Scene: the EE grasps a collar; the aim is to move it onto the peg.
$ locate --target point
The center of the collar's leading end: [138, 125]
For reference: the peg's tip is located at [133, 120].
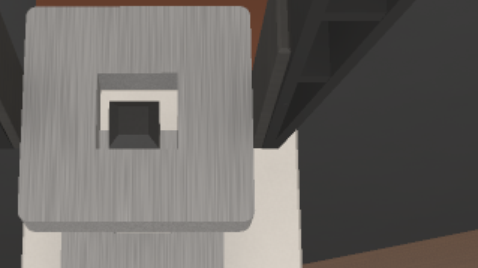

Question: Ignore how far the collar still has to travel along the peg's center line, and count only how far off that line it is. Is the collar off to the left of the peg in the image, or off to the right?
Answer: It's off to the right.

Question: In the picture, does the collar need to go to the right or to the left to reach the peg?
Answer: It needs to go to the left.

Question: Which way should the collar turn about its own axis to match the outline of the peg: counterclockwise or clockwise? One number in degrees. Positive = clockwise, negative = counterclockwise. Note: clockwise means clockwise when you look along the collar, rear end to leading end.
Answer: 0

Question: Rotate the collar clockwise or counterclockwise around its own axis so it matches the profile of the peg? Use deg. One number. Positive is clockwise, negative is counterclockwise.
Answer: 0

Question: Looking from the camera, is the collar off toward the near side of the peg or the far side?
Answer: Near side

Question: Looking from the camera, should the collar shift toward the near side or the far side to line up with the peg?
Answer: Far side

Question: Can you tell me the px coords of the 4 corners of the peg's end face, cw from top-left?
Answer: [118, 106], [148, 106], [148, 134], [118, 134]

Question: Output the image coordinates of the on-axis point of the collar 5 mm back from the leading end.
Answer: [137, 115]

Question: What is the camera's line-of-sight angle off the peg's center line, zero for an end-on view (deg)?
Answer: 23°

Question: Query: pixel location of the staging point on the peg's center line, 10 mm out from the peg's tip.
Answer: [131, 98]

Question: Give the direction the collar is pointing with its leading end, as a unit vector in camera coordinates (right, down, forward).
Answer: [0.00, 0.23, 0.97]

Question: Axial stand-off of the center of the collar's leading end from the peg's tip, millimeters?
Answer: 2 mm

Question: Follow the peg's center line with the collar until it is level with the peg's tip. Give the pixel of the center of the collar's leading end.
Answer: [139, 129]

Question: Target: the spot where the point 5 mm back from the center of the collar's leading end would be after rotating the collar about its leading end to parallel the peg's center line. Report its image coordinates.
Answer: [137, 115]

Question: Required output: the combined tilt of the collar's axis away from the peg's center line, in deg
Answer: 0°
